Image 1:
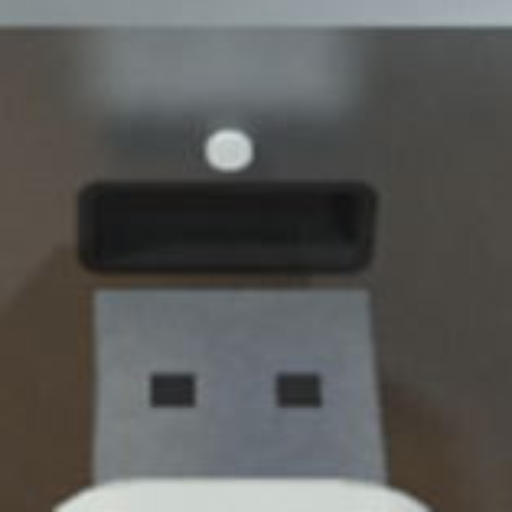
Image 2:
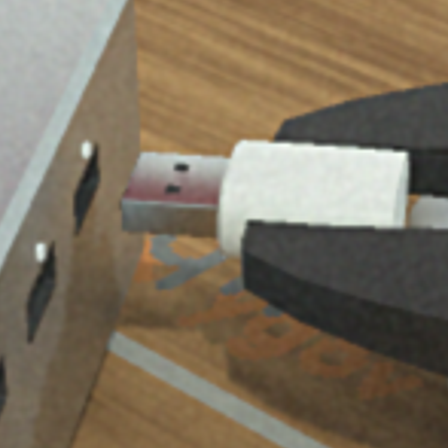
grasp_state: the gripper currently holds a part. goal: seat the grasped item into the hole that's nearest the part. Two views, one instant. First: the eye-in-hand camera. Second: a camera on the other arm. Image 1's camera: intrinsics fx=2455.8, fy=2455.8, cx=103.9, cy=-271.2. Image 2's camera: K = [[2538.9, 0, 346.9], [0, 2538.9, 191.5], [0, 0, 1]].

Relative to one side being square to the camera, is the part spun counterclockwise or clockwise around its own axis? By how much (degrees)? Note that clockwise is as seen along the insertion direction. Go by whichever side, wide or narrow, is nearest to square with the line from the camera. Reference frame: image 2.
31 deg counterclockwise
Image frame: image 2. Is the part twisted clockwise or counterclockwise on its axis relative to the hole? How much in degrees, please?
0 deg
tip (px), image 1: x=230, y=319
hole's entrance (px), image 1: x=226, y=228
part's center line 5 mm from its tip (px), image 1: x=233, y=411
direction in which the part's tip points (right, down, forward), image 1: [0.01, -0.59, 0.80]
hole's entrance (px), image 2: x=86, y=188
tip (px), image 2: x=131, y=191
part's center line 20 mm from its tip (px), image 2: x=296, y=203
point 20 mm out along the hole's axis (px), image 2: x=251, y=200
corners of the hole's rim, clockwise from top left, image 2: x=96, y=145, x=98, y=181, x=76, y=233, x=74, y=196
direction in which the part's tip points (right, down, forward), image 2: [-0.99, -0.07, 0.11]
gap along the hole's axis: 5.5 mm
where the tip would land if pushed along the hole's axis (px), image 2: x=86, y=188
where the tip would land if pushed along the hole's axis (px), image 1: x=225, y=226
